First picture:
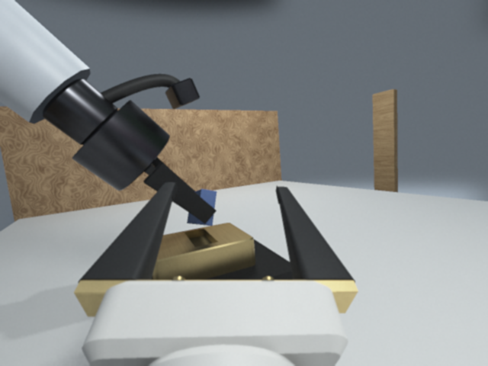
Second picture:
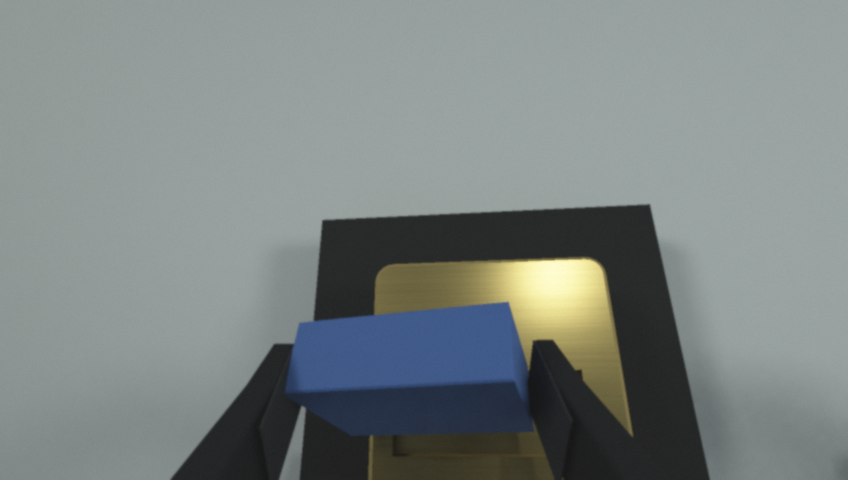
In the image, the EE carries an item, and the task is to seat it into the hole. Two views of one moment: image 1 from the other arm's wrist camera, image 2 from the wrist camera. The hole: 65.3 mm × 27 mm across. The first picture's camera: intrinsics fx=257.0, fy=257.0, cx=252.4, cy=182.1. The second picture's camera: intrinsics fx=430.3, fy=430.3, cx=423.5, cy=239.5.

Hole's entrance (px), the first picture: (199, 236)
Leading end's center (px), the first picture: (198, 224)
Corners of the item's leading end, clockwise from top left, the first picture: (187, 223), (196, 224), (211, 225), (200, 224)
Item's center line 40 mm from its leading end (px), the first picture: (202, 194)
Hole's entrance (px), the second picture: (488, 412)
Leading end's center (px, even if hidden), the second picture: (438, 401)
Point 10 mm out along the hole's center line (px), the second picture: (489, 412)
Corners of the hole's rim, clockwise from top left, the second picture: (393, 372), (581, 369), (593, 457), (392, 456)
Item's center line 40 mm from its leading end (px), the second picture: (396, 352)
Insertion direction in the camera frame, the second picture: [0.10, 0.36, 0.93]
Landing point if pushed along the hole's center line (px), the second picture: (441, 402)
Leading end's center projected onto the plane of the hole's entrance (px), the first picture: (199, 232)
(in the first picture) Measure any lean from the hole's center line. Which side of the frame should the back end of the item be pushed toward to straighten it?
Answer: Left
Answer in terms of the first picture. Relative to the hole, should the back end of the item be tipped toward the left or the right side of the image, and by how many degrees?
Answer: Toward the left side, 13.7 degrees
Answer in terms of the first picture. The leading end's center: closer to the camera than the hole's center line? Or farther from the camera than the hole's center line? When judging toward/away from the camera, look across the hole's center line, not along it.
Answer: Farther
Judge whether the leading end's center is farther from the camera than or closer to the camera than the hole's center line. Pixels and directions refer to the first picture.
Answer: Farther
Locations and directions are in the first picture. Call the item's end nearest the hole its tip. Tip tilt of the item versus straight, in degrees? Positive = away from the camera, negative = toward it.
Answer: -14.9°
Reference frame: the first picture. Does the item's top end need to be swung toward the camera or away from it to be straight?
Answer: The top end needs to be swung toward the camera.
